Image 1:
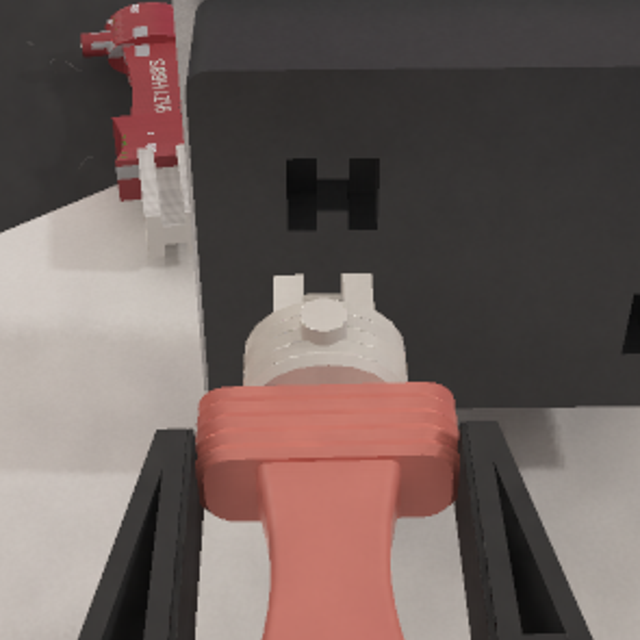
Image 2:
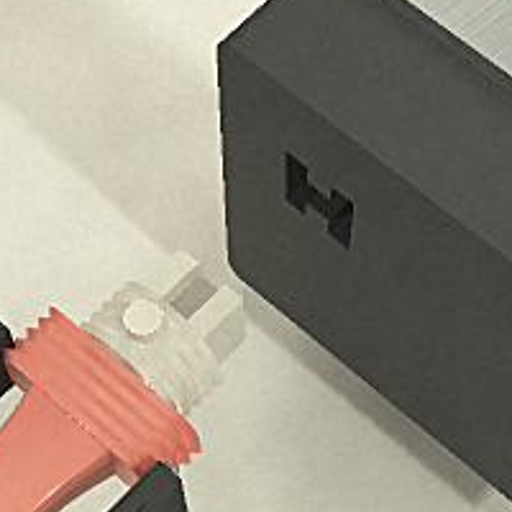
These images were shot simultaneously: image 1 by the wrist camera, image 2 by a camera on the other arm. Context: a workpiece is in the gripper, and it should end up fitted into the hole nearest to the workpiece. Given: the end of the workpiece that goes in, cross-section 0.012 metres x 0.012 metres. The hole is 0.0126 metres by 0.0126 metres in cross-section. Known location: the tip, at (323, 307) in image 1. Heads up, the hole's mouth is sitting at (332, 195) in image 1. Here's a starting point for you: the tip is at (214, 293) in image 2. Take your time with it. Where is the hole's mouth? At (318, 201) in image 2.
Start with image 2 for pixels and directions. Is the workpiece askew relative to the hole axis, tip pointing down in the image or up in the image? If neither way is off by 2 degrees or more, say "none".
none

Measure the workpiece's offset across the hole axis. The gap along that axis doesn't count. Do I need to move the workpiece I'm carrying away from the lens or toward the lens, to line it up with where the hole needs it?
I need to move it toward the lens.

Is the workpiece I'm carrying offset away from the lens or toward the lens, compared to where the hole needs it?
It's offset away from the lens.
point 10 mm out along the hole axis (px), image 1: (334, 243)
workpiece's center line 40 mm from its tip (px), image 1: (331, 588)
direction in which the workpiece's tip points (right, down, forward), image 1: [-0.01, -0.60, 0.80]
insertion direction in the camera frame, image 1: [-0.01, -0.60, 0.80]
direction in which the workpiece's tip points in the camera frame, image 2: [0.68, -0.69, 0.24]
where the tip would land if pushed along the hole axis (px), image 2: (308, 203)
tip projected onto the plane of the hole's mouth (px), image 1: (320, 208)

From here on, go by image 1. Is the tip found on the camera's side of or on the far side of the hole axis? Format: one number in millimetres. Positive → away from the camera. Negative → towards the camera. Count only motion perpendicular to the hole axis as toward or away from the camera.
2

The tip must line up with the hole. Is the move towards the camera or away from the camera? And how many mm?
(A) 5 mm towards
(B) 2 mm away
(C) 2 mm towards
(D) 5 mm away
C
